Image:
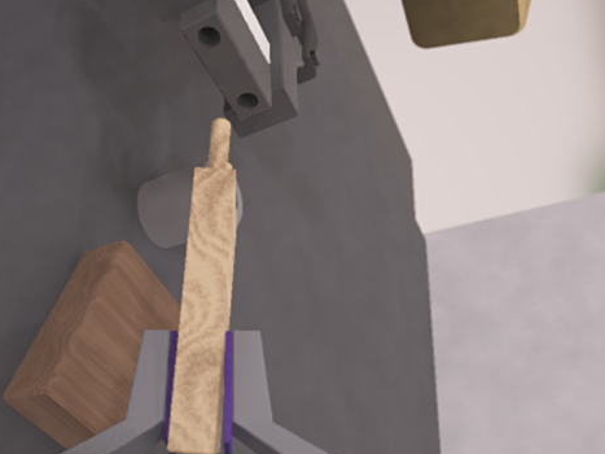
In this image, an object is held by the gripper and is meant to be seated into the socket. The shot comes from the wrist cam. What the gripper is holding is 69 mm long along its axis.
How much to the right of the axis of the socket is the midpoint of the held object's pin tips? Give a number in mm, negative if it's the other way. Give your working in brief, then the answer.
Leading end at (222, 144), socket at (229, 71)
Gap along the axis ≈ 7.5 mm
Pushed straight in, it lands at (223, 121)
Its miss has a component of 5.2 px to the left
Scale that way ≈ 4.42 px/mm
Offset = 5.2 / 4.42 = 1.2 mm
So: -1.2
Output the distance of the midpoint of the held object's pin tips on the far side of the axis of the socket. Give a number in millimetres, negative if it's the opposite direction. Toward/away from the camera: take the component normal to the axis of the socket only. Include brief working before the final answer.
Leading end at (222, 144), socket at (229, 71)
Gap along the axis ≈ 7.5 mm
Pushed straight in, it lands at (223, 121)
Its miss has a component of 49.8 px further from the camera
Scale that way ≈ 3.62 px/mm
Offset = 49.8 / 3.62 = 13.8 mm
So: 13.8
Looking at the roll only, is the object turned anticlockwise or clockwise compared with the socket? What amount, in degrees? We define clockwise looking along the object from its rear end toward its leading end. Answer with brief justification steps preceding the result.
Across its leading end, its midline runs from (214, 144) to (230, 144)
Matched to the socket, that would run from (215, 146) to (230, 142)
So it's rolled about 27° clockwise
So: Clockwise, 27 deg
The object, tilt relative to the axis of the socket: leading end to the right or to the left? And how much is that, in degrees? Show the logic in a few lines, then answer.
Leading end at (222, 144)
50 mm back along its center line: (204, 359)
If it were straight, that would be at (218, 341)
The difference has a component of 15.2 px to the left
At about 5.08 px/mm, that's 15.2 / 5.08 = 3.0 mm
Its rear end leans asin(3.0 / 50) = 3° that way, so its leading end points to the right
So: Right, 3 deg
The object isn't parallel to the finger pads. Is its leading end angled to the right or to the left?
Right
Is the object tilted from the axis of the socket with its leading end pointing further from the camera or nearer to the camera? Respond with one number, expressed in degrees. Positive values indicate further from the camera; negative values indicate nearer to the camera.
-15
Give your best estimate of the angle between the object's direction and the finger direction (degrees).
15 deg
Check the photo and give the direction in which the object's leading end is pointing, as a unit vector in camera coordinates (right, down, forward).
[0.08, -0.97, 0.25]
